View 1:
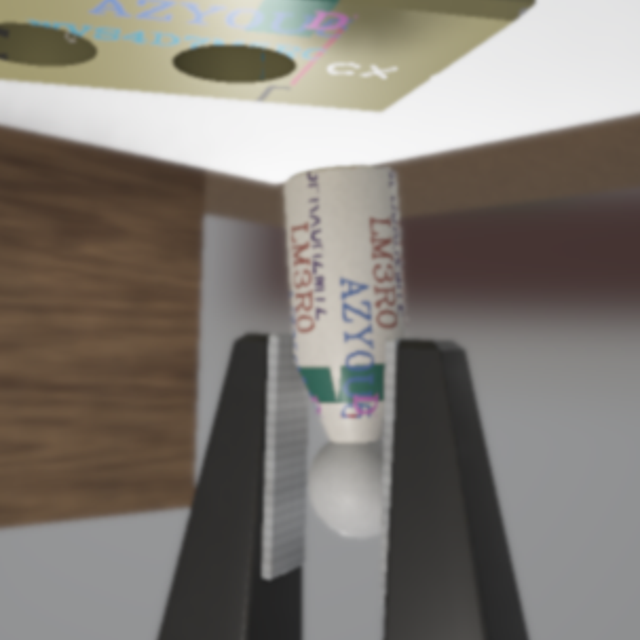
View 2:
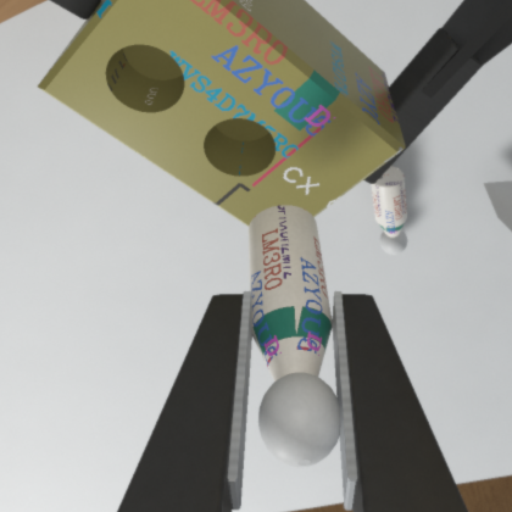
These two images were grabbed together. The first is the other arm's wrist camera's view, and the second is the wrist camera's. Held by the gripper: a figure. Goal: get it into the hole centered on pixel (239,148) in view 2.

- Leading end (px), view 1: (339, 174)
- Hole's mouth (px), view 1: (234, 65)
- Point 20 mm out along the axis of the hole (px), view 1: (227, 225)
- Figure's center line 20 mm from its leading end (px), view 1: (349, 330)
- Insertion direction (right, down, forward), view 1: [0.04, -1.00, 0.06]
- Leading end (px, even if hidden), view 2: (282, 228)
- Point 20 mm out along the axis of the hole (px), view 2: (231, 212)
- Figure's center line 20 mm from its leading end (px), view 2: (290, 310)
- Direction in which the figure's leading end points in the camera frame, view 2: [-0.08, -0.59, 0.80]
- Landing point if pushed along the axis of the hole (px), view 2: (283, 189)
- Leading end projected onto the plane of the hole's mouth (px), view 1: (342, 80)

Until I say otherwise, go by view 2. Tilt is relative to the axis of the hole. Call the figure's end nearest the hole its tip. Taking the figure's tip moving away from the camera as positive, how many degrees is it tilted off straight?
-2.2°

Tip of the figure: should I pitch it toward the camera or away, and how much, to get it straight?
Away, 2.2°

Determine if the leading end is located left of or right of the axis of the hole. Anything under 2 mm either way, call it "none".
Right

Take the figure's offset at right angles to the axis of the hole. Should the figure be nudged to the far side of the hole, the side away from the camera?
No

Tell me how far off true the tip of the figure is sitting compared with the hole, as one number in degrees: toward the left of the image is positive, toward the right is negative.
4.9°

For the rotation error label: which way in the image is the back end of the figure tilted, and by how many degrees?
Right, 4.9°

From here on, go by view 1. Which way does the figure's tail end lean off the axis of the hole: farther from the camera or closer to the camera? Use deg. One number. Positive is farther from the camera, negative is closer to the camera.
-0.1
